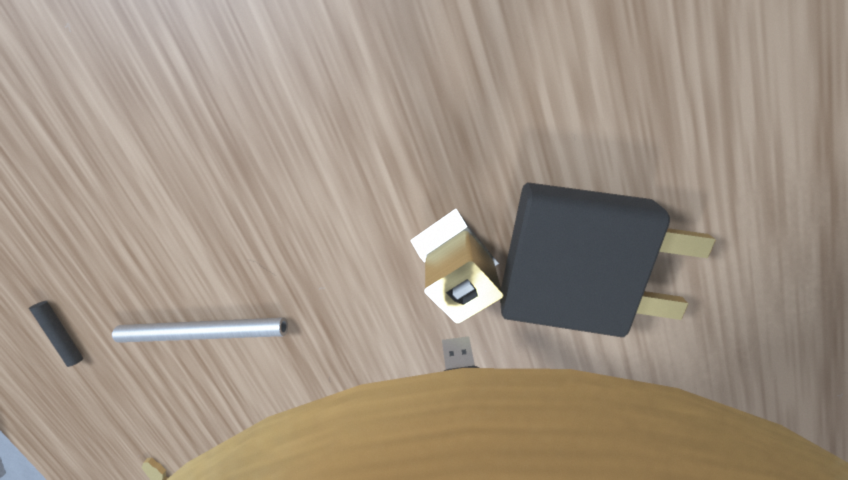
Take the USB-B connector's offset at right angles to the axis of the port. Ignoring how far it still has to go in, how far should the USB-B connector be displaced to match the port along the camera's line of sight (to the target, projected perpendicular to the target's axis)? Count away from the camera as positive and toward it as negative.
-10.5 mm
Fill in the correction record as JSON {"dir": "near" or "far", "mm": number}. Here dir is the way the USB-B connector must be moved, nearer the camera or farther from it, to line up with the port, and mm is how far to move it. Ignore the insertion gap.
{"dir": "near", "mm": 10.5}
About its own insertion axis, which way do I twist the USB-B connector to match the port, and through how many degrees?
Counterclockwise, through 32 degrees.
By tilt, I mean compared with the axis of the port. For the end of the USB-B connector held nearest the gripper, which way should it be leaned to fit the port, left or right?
left
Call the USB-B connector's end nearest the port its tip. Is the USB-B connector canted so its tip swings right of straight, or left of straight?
Left
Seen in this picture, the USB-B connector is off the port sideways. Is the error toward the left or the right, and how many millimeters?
Toward the left, 3.9 mm
